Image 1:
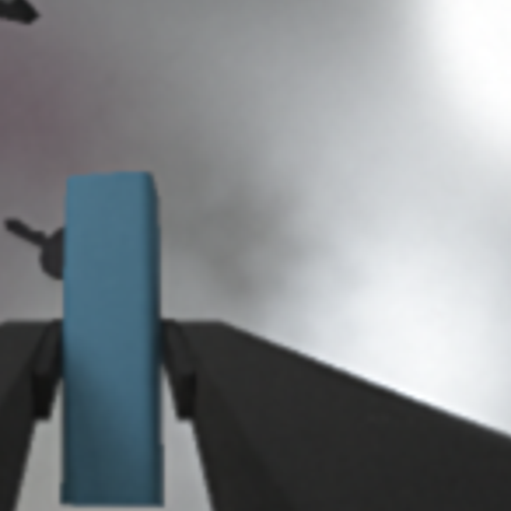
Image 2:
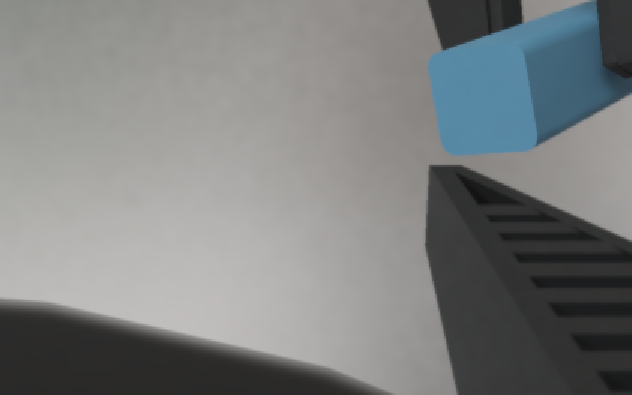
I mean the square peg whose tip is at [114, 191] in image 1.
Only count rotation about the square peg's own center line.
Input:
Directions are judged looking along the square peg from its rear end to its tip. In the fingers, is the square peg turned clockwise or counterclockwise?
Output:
counterclockwise

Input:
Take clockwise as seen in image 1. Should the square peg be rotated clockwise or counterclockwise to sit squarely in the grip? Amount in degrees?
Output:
clockwise, 9°

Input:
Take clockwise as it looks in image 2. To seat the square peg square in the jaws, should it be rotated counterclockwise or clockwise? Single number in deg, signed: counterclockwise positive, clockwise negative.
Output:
+9

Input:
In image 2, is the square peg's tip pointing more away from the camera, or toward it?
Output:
toward

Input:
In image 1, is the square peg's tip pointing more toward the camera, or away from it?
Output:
away
